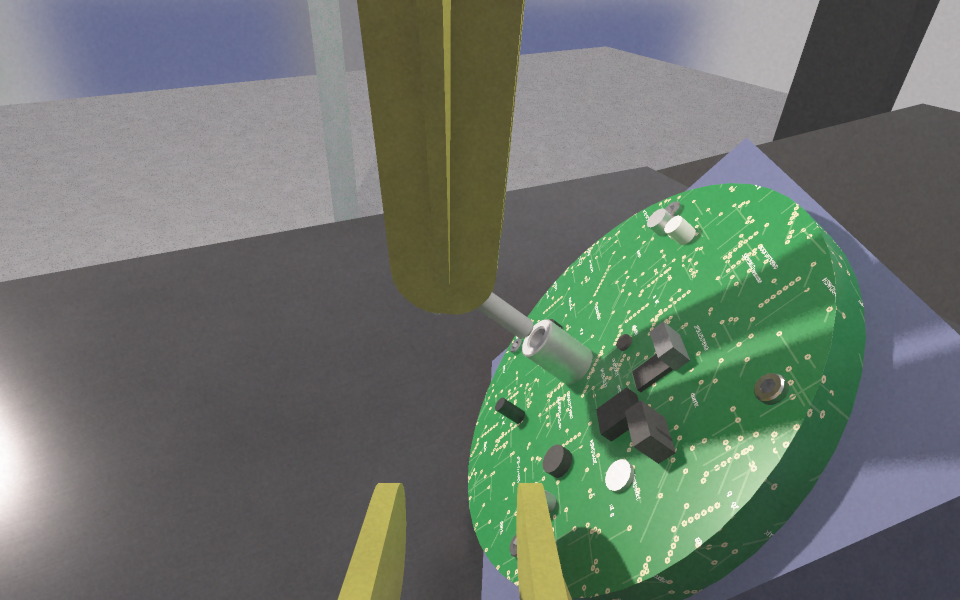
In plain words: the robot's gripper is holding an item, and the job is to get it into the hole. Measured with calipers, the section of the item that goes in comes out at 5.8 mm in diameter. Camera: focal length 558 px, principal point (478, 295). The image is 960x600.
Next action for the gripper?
It's lined up and straight, so push it straight in.

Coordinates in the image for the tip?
(528, 331)

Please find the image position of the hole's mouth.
(535, 337)

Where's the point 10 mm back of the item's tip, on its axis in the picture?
(500, 311)

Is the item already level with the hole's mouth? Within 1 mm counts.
no

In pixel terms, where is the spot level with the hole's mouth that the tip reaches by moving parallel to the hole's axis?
(536, 336)
